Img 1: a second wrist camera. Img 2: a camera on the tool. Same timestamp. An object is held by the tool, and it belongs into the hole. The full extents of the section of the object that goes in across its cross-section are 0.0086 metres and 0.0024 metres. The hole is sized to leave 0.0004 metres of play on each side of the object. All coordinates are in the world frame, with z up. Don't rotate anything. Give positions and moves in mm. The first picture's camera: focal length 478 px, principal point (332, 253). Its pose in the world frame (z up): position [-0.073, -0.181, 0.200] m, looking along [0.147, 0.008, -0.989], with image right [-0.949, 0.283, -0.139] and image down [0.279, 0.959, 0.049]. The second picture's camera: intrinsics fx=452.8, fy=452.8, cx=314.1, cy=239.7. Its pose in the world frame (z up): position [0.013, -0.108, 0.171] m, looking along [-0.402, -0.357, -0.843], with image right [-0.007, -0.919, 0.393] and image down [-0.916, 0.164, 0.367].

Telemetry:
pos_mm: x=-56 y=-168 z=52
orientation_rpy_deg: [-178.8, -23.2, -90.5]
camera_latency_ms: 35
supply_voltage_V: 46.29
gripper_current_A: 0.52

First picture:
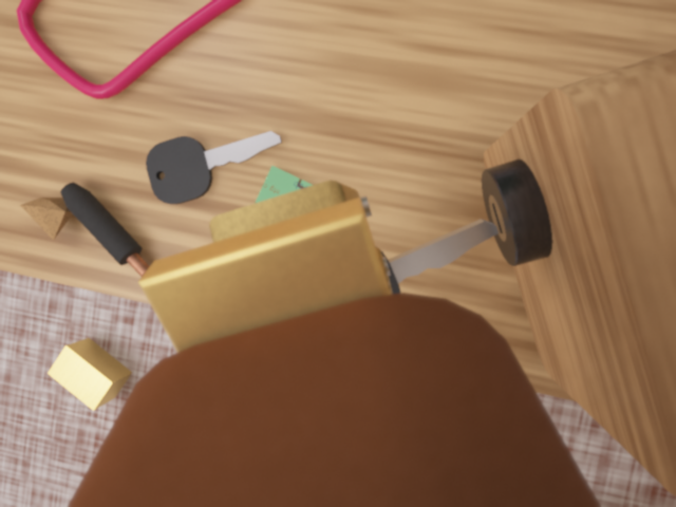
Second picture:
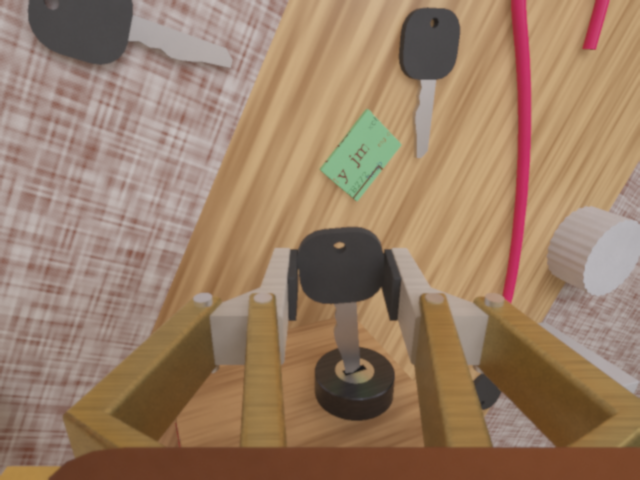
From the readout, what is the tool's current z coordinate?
52 mm
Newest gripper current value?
0.52 A
